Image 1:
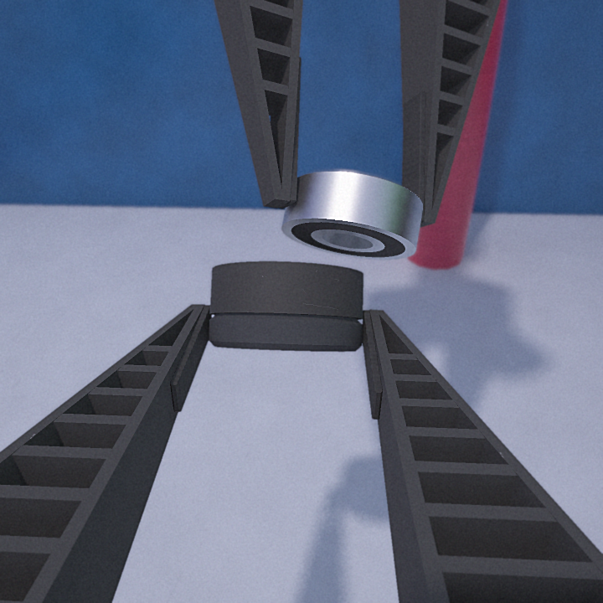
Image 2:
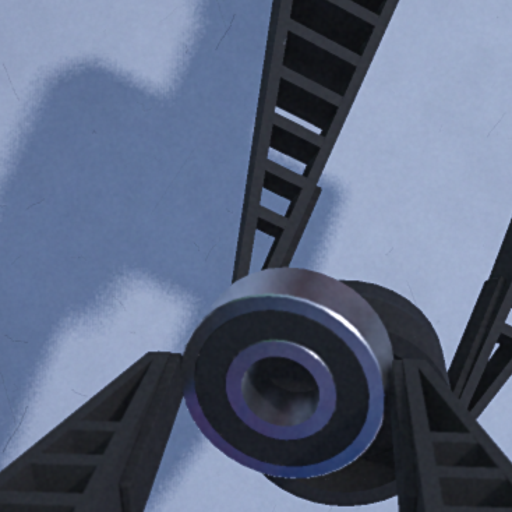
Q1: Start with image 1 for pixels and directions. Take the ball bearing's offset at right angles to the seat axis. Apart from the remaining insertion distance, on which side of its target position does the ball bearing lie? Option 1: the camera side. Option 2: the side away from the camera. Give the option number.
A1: 1
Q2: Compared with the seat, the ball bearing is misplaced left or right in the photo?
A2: Right
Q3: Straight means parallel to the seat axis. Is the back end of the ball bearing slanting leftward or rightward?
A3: It slants rightward.
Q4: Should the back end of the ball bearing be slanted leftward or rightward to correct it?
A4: It should be slanted leftward.
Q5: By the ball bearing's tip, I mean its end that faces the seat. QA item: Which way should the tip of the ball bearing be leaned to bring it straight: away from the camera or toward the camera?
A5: The tip should be leaned 3° away from the camera.
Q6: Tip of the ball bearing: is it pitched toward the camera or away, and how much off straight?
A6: Toward, 3°
